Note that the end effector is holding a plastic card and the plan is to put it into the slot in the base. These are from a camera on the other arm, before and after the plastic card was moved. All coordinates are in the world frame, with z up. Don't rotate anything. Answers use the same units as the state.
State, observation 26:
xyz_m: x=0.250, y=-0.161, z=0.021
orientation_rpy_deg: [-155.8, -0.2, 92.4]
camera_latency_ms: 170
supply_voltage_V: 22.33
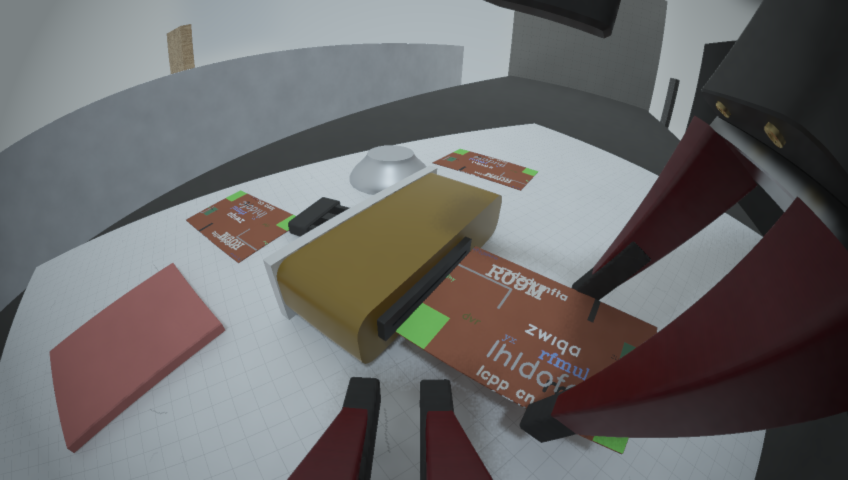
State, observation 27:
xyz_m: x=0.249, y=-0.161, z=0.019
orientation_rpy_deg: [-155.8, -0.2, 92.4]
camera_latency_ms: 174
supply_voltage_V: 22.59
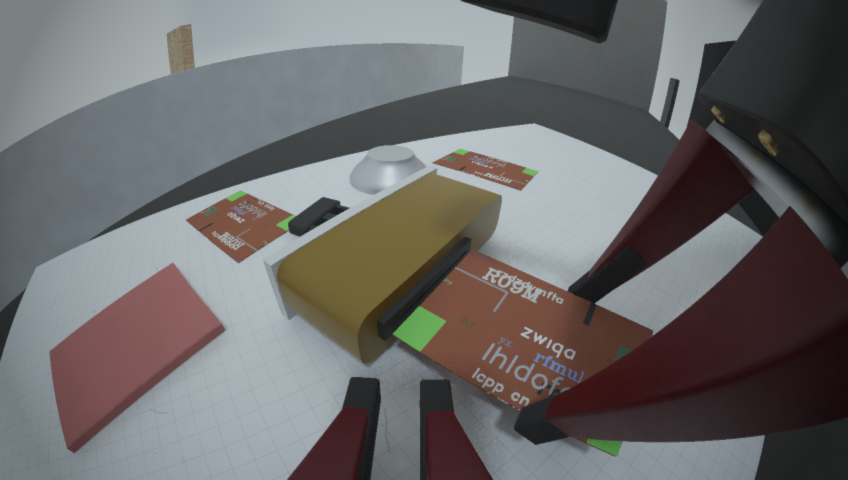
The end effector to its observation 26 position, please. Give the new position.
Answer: x=0.250, y=-0.161, z=0.021
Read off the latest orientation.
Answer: [-155.8, -0.2, 92.4]
